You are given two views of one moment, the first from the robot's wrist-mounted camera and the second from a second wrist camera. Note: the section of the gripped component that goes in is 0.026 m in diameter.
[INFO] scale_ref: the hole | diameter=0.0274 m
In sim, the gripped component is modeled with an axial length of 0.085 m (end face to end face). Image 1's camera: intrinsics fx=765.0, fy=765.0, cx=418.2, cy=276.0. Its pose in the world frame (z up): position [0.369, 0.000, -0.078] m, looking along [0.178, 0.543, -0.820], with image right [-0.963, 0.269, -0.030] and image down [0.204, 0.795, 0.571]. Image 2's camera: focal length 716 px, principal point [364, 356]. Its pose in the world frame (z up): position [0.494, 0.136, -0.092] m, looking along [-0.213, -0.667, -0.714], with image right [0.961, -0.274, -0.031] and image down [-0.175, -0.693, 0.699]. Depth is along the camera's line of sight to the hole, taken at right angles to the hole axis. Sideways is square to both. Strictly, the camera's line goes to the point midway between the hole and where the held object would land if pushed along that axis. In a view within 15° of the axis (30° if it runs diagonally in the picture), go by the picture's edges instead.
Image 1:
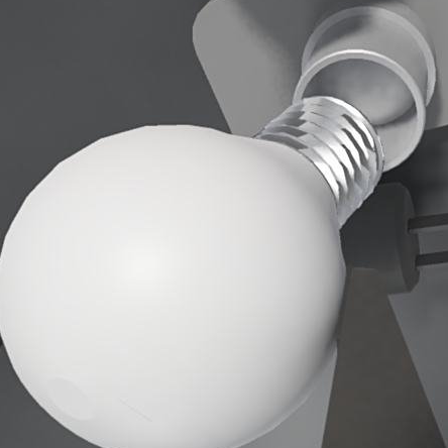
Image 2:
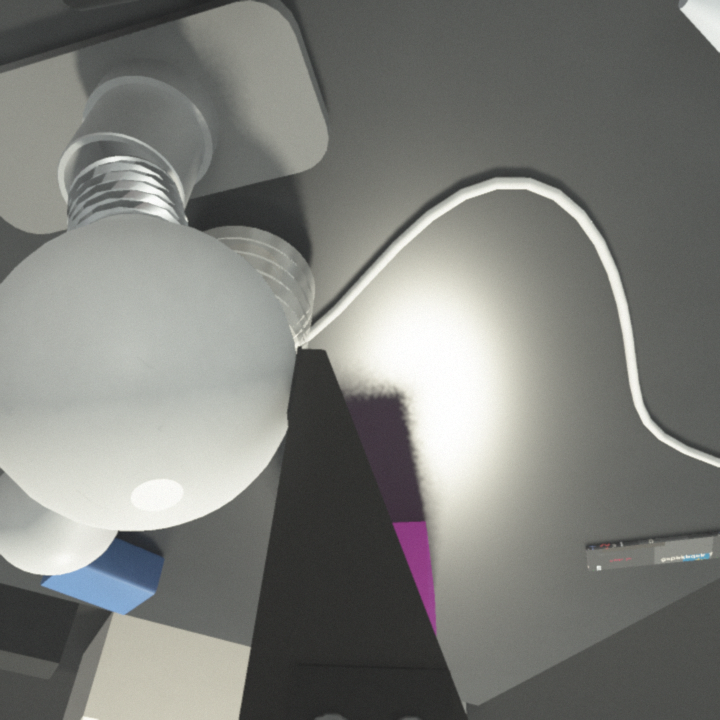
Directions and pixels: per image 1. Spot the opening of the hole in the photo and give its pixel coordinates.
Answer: [358, 116]
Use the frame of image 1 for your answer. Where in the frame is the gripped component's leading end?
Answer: [333, 148]
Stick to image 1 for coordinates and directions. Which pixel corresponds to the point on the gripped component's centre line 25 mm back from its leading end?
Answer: [279, 199]
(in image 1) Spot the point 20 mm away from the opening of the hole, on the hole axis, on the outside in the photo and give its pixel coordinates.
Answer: [349, 154]
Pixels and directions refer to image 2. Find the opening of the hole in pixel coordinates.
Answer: [121, 191]
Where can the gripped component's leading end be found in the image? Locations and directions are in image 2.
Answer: [125, 202]
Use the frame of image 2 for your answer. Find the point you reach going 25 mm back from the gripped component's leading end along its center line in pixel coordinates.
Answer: [132, 265]
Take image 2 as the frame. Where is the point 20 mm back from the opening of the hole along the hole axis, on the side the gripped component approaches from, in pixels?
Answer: [96, 238]
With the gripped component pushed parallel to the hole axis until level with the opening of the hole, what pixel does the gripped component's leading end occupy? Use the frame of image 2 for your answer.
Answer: [137, 179]
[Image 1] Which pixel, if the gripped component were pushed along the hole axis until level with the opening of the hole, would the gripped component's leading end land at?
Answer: [339, 129]
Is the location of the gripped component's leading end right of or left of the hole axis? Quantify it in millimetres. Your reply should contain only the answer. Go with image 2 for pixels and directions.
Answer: right, 2.1 mm
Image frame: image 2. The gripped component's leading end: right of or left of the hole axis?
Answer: right
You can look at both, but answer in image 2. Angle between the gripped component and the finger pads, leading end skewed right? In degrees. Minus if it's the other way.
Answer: -18
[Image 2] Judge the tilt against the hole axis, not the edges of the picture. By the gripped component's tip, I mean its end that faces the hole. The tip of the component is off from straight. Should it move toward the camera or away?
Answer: toward
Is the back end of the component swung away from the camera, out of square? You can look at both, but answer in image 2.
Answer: No
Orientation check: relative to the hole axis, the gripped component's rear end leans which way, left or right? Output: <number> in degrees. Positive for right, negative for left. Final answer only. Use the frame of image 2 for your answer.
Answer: +15
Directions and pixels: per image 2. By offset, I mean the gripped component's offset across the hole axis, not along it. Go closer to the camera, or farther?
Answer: Farther.
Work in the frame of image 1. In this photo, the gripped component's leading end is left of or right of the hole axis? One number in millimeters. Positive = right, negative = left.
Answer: -3.6
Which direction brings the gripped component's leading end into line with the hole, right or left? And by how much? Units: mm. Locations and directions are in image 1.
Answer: right, 3.6 mm
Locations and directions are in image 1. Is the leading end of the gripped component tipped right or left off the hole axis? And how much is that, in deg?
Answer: right, 18°
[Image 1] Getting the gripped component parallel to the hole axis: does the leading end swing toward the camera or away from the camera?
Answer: away
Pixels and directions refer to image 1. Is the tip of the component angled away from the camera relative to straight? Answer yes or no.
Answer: no
